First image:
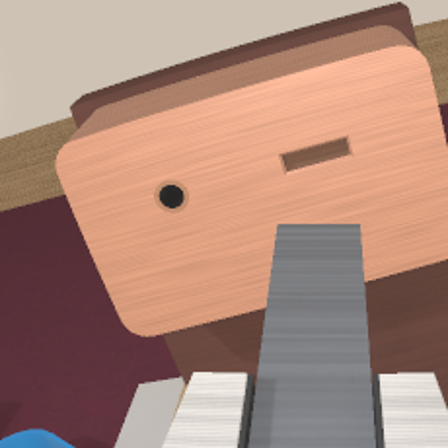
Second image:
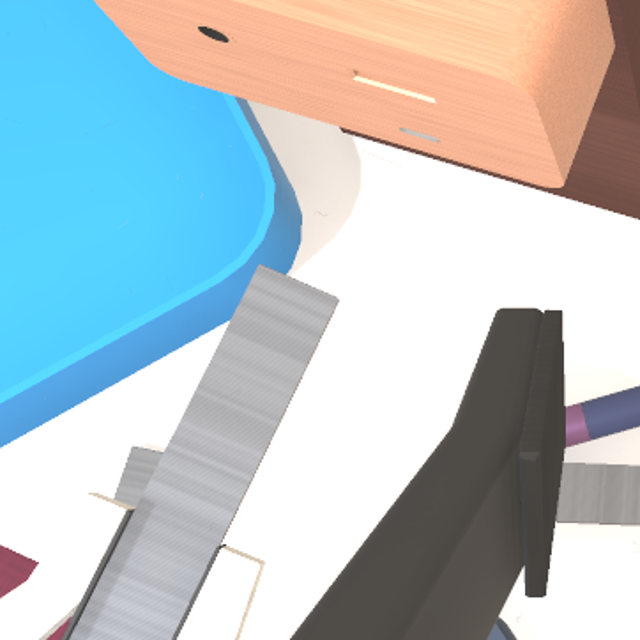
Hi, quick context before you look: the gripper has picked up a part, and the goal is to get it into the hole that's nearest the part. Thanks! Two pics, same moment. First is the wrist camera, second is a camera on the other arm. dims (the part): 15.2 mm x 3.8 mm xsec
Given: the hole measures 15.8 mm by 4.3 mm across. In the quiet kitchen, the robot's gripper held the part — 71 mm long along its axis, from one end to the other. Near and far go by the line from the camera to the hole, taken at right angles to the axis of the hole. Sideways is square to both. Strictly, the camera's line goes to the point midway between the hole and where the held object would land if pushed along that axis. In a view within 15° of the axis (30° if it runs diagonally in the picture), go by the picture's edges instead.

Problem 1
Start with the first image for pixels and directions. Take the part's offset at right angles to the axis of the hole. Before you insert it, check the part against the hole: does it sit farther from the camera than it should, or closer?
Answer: Farther

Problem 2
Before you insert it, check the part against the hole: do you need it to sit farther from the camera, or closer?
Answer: Closer

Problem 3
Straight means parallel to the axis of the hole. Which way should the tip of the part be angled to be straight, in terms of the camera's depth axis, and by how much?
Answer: Away from the camera, 4°

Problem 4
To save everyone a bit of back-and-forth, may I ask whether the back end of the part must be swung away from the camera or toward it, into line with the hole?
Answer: Toward

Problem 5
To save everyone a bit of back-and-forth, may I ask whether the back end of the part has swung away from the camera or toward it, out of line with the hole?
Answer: Away

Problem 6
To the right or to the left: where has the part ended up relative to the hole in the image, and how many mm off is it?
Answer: To the left, 1.4 mm

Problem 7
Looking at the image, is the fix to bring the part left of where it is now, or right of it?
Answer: The fix is to bring it right.

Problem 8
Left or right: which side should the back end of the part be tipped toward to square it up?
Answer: Right

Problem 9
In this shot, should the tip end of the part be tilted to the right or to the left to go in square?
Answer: It should be tilted to the left.

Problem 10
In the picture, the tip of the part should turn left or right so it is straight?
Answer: left

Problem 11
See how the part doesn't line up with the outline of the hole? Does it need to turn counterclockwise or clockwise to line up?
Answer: counterclockwise

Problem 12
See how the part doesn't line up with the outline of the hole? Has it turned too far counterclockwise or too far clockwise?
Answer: clockwise

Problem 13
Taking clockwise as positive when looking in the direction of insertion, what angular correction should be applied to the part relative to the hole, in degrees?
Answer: -15°
